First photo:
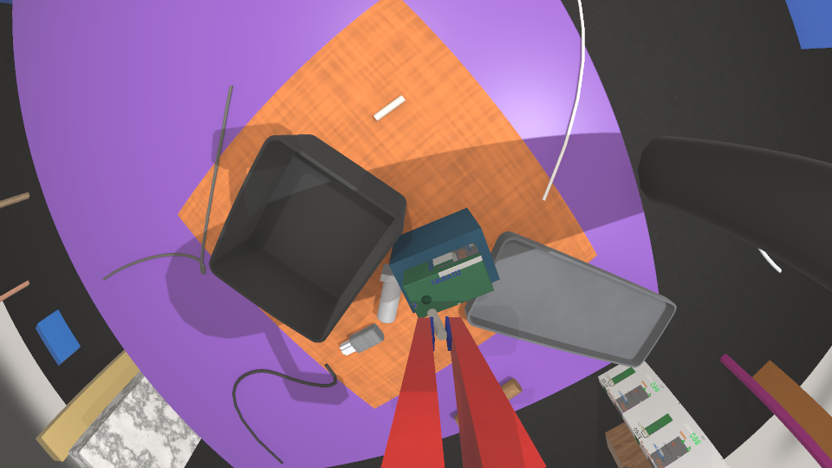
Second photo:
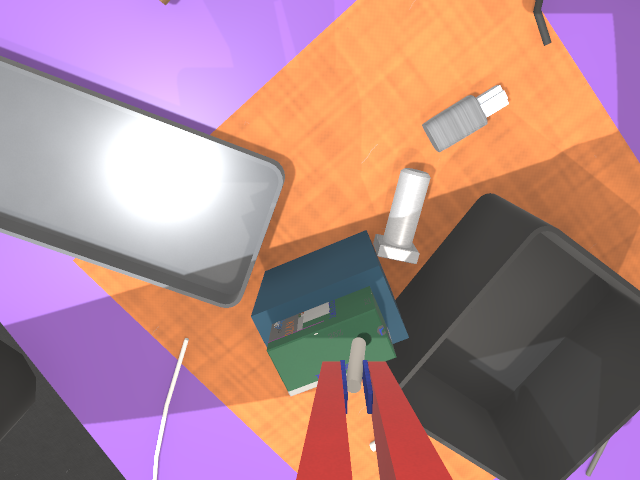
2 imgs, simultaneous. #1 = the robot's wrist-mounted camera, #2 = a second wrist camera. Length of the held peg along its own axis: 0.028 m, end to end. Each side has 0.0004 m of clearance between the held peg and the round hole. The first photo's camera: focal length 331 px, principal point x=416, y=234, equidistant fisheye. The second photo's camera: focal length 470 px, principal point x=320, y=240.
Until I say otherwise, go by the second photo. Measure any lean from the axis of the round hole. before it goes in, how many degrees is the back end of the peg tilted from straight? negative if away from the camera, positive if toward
-2°
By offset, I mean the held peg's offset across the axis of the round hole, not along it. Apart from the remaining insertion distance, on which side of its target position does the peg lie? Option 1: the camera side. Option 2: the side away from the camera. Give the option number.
1
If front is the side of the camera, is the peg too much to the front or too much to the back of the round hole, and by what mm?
Too much to the front, 4.1 mm.
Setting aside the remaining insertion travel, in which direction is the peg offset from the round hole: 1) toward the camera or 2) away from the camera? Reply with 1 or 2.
1
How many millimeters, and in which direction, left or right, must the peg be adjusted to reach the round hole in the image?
2.5 mm, right
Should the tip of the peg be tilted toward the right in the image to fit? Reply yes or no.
no
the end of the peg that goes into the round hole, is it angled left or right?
right
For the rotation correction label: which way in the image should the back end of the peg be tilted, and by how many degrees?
Right, 9°
